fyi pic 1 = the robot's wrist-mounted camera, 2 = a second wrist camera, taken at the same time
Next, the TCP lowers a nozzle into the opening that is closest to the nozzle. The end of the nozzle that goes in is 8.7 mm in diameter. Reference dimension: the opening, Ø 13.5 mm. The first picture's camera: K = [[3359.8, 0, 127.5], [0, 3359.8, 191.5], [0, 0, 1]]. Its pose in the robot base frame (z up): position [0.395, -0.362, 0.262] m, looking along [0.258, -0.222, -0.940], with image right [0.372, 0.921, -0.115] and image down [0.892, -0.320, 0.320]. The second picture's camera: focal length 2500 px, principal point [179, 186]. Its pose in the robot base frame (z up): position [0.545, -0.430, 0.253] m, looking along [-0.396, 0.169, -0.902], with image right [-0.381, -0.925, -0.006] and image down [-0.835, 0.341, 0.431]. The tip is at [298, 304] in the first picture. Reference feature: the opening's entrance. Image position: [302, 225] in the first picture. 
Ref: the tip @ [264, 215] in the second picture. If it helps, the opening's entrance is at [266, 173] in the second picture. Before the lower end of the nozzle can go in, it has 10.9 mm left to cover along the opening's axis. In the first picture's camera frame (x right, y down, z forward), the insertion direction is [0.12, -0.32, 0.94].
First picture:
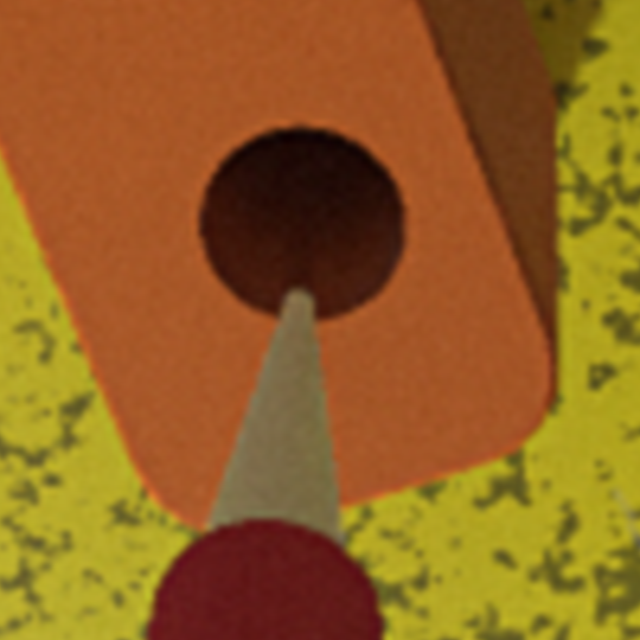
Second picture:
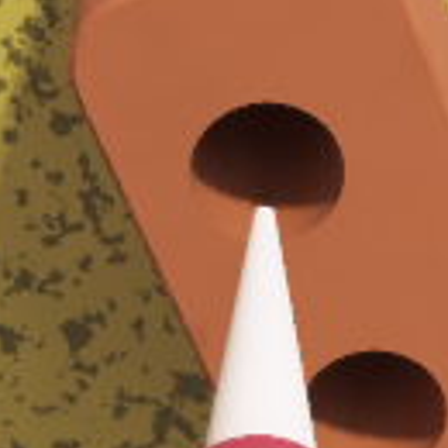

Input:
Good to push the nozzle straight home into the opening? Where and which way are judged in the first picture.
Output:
Yes. It's lined up and straight, so guide it straight in.
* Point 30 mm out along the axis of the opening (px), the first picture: [267, 401]
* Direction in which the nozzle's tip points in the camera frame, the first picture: [0.08, -0.32, 0.94]
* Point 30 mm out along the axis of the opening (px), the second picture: [276, 343]
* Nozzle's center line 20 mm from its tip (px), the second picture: [262, 332]
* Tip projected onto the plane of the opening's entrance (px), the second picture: [260, 159]
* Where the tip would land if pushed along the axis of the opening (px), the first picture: [310, 245]
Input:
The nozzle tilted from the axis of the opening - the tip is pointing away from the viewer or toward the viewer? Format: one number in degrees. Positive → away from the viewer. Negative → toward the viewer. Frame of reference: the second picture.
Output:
0
